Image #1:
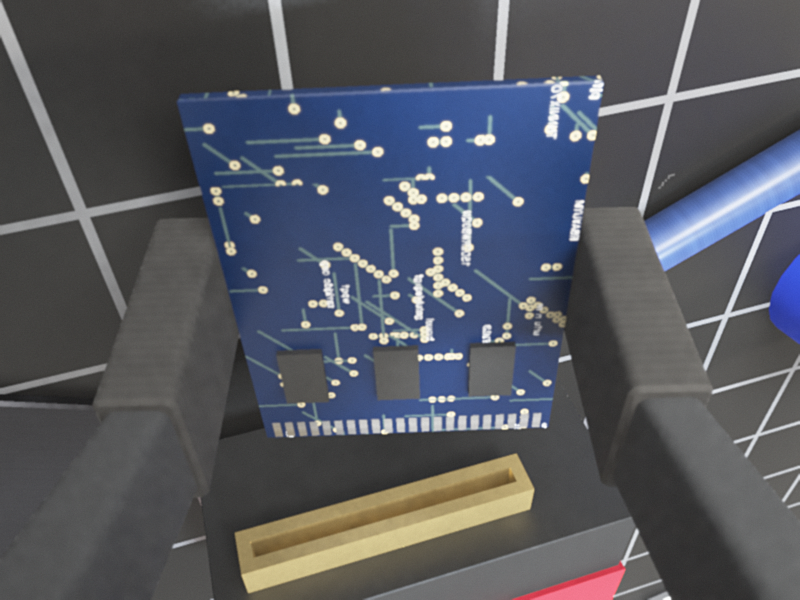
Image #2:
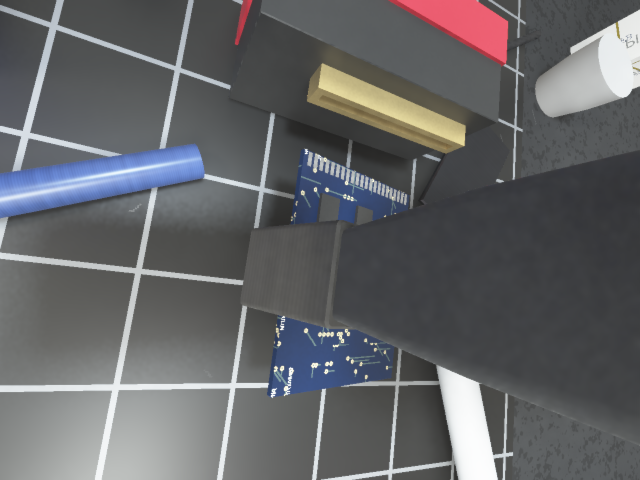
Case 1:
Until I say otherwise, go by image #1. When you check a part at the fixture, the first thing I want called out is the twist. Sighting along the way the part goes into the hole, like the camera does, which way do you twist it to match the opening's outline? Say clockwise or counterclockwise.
counterclockwise
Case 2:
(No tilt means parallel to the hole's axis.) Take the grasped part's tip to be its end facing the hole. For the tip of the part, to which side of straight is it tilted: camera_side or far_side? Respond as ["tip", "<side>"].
["tip", "camera_side"]
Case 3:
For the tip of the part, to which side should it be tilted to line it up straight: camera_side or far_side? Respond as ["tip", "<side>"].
["tip", "far_side"]
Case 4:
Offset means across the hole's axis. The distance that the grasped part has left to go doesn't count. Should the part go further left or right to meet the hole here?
left
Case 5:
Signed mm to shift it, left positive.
4 mm
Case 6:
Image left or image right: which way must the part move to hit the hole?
Image left
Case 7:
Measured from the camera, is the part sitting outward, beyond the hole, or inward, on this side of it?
Outward
